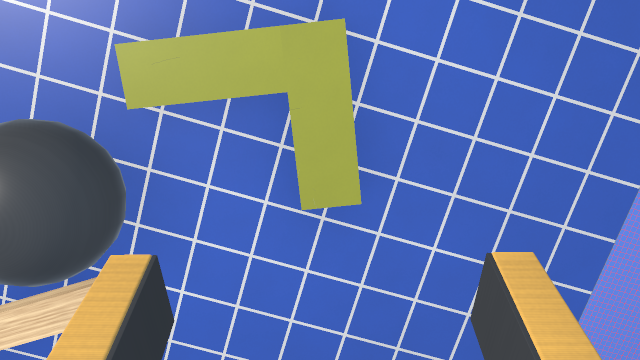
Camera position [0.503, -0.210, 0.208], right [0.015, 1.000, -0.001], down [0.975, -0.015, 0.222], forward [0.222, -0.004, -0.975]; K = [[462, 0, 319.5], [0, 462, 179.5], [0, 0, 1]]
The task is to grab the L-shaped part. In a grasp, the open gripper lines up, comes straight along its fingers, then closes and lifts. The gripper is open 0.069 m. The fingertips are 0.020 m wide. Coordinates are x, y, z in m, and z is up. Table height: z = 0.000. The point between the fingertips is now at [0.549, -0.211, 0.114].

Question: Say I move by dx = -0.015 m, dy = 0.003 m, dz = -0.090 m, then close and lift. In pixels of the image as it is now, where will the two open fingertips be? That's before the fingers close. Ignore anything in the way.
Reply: [242, 154] and [413, 153]

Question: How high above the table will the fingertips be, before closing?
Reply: 0.024 m

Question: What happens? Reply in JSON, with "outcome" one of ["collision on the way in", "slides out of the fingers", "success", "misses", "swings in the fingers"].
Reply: {"outcome": "misses"}

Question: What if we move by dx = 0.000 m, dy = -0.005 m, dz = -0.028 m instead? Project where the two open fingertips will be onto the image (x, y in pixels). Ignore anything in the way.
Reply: [181, 245] and [425, 243]

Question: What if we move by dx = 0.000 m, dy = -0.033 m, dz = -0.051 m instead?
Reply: [117, 220] and [325, 218]

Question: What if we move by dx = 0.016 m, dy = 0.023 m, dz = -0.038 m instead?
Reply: [286, 281] and [509, 279]
